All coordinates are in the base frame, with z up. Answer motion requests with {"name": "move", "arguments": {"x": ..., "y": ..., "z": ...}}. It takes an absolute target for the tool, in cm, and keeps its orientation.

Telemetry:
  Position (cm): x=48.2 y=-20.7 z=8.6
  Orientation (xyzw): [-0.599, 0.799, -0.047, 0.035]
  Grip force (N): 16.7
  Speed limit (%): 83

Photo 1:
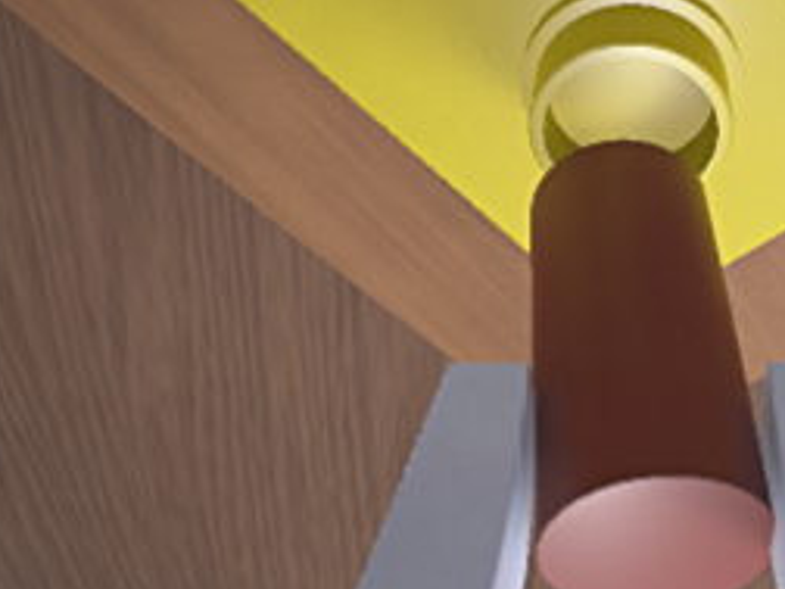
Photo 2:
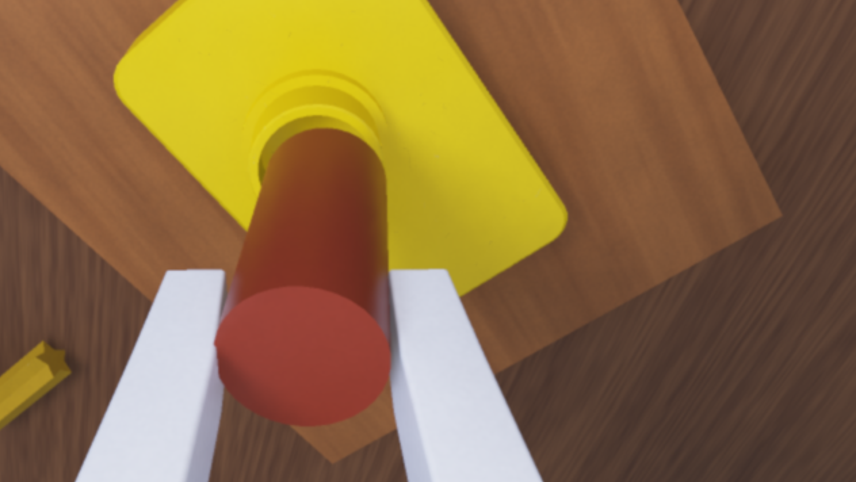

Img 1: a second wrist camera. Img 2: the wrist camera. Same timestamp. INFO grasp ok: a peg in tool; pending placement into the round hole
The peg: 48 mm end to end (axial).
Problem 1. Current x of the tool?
48.2
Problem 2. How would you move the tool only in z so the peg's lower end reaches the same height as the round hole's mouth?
{"name": "move", "arguments": {"x": 48.2, "y": -20.7, "z": 7.3}}
